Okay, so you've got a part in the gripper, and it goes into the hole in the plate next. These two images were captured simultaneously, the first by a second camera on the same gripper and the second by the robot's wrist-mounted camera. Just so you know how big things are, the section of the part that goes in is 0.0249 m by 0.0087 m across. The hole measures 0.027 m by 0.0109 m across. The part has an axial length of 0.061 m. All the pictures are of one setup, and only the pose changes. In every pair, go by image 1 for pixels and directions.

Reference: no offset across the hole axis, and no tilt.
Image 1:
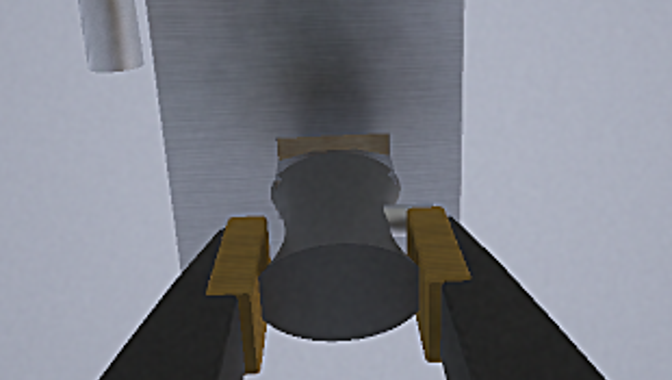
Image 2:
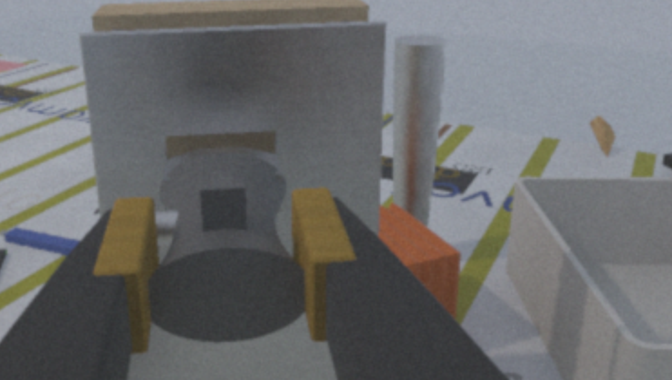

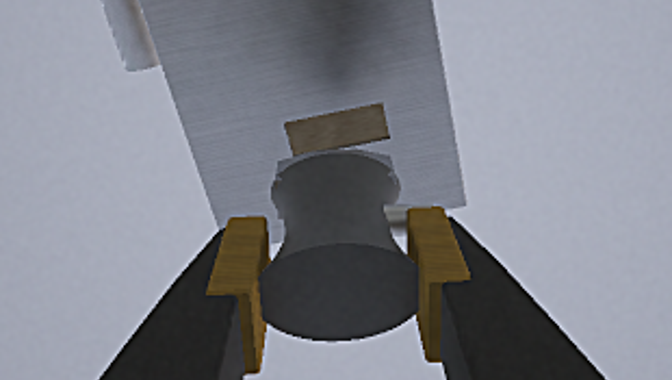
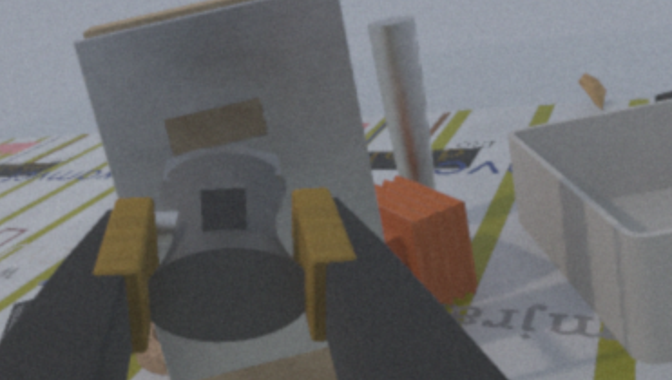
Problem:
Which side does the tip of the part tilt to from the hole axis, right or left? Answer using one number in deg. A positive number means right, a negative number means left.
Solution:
-2
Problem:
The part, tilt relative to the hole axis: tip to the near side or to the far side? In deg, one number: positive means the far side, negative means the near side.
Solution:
6
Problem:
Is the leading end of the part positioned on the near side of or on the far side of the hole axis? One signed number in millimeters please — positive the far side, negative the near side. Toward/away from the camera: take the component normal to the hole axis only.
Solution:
-1.9
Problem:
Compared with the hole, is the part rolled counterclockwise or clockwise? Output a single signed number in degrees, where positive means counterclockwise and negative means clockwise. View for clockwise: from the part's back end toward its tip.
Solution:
-10
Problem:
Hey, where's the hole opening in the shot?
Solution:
[337, 130]

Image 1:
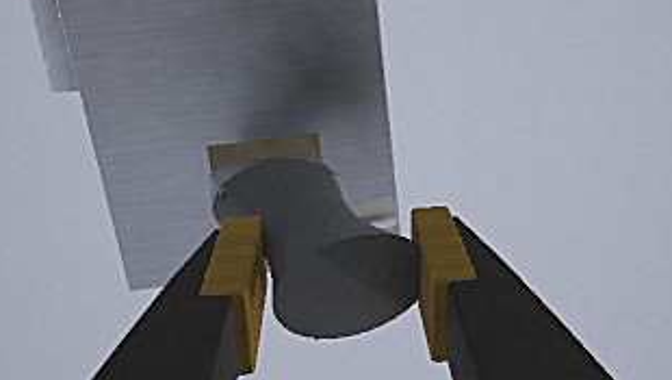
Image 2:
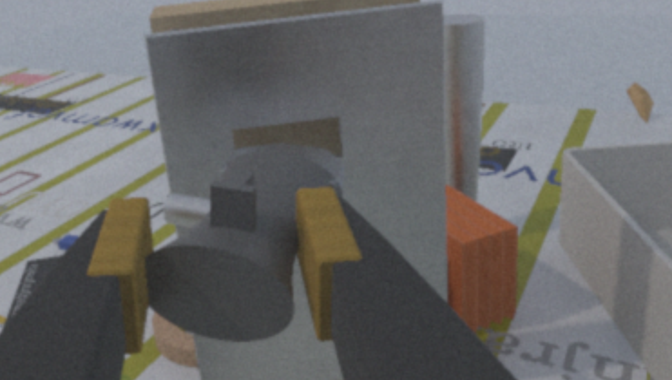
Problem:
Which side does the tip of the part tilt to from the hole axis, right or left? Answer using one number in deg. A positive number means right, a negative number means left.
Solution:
-20
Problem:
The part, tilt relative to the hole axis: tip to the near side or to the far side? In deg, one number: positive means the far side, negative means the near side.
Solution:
8
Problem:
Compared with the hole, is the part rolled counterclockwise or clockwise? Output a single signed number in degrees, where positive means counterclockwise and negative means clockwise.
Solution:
-7
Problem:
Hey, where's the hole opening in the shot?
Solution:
[265, 160]
